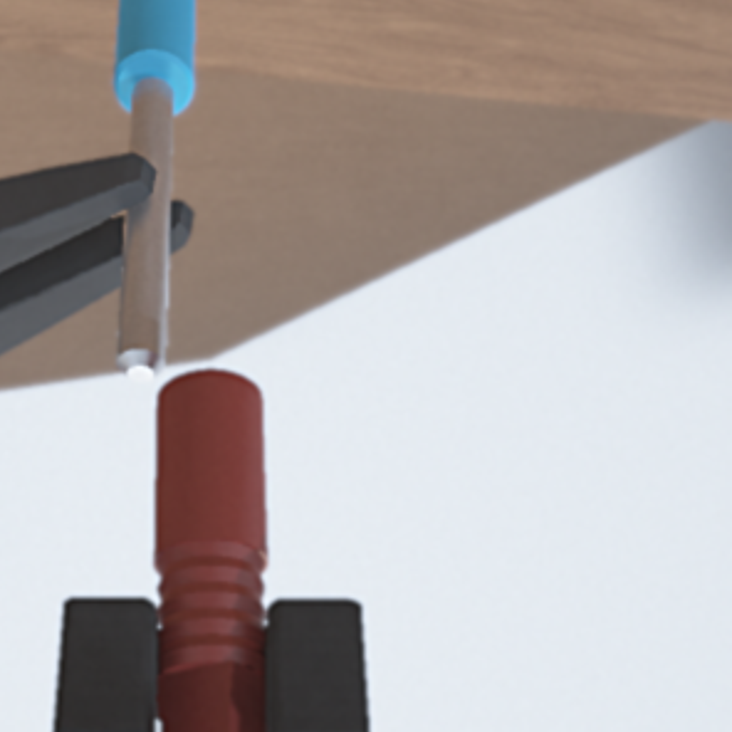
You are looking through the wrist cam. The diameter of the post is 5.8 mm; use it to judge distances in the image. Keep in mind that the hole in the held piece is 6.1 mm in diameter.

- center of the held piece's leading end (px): x=209, y=398
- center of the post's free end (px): x=140, y=374
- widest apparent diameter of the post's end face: 26 px
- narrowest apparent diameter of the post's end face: 16 px
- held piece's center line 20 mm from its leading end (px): x=210, y=557
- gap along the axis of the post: 4.8 mm
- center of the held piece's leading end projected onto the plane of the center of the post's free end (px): x=209, y=364
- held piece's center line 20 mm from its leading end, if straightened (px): x=207, y=555
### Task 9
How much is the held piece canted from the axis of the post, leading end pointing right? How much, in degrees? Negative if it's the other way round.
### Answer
-1
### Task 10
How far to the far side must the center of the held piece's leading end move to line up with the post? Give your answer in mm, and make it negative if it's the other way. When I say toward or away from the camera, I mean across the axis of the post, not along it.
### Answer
2.2
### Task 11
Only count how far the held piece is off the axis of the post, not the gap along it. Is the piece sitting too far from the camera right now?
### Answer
No
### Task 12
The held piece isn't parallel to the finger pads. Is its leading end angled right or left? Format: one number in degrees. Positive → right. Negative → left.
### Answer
-1
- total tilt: 1°
